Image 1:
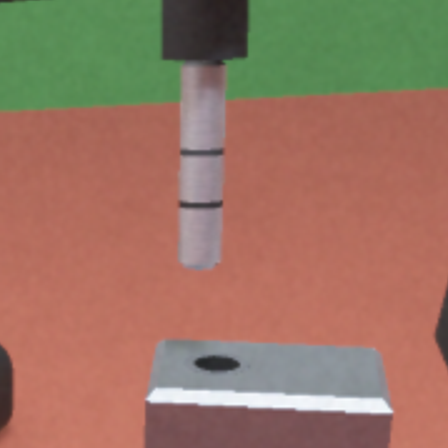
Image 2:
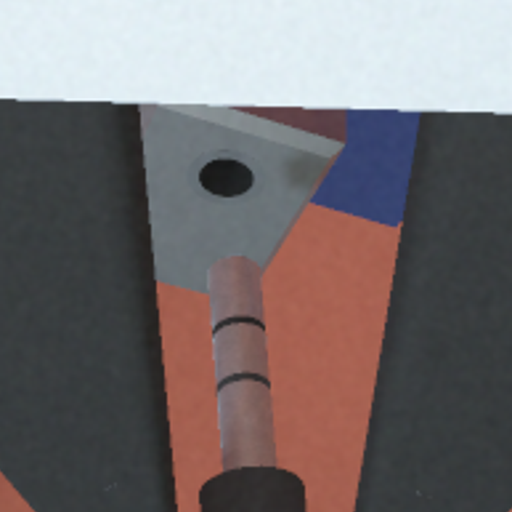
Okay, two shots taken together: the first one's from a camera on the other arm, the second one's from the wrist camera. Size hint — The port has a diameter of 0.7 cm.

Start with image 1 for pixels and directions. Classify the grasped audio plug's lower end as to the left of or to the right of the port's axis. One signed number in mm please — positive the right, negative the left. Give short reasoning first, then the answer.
Tip at (199, 266), port at (216, 363)
Gap along the axis ≈ 15.0 mm
Pushed straight in, it lands at (194, 362)
Its miss has a component of 22.2 px to the left
Scale that way ≈ 6.65 px/mm
Offset = 22.2 / 6.65 = 3.3 mm
Final answer: -3.3

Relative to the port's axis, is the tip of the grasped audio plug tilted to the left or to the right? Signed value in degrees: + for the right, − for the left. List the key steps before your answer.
Tip at (199, 266)
30 mm back along its center line: (204, 58)
If it were straight, that would be at (209, 60)
The difference has a component of 6.1 px to the left
At about 7.16 px/mm, that's 6.1 / 7.16 = 0.9 mm
Its rear end leans asin(0.9 / 30) = 2° that way, so its tip points to the right
Final answer: 2

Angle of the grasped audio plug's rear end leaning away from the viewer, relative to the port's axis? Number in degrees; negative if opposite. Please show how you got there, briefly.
If it were straight, the grasped audio plug would be seen about 73° from end-on
It's seen about 79° from end-on
Its rear end leans 79 - 73 = 6° away from the viewer, so its tip points toward the viewer
Final answer: 6
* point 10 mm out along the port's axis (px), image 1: (220, 300)
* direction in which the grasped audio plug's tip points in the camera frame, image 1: [0.03, 0.95, 0.31]
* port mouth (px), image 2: (226, 178)
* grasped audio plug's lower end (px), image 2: (233, 266)
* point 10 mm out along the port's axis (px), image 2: (223, 246)
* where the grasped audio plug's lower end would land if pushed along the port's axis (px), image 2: (238, 161)
